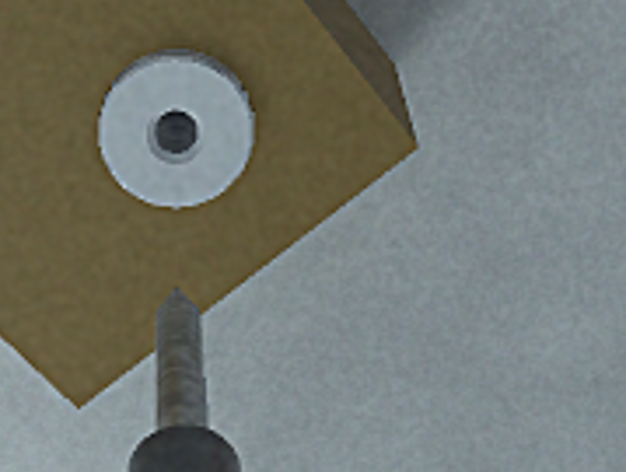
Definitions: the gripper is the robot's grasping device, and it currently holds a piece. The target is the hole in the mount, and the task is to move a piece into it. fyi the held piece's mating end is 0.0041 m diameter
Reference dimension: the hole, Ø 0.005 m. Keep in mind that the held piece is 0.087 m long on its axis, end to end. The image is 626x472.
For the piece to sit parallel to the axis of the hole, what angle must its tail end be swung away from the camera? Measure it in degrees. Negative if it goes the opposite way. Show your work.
If it were straight, the piece would be seen about 28° from end-on
It's seen about 24° from end-on
Its tail end leans 28 - 24 = 4° towards the camera, so its tip points away from the camera
So: 4
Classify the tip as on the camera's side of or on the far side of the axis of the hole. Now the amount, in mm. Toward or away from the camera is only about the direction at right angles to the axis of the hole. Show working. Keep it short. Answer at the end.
Tip at (177, 290), hole at (176, 135)
Gap along the axis ≈ 38.3 mm
Pushed straight in, it lands at (182, 129)
Its miss has a component of 5.6 px towards the camera
Scale that way ≈ 8.62 px/mm
Offset = 5.6 / 8.62 = 0.6 mm
So: camera's side, 0.6 mm
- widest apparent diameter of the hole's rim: 44 px
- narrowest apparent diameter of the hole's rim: 43 px
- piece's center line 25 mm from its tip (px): (182, 423)
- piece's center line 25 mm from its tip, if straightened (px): (172, 440)
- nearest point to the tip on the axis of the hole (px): (169, 296)
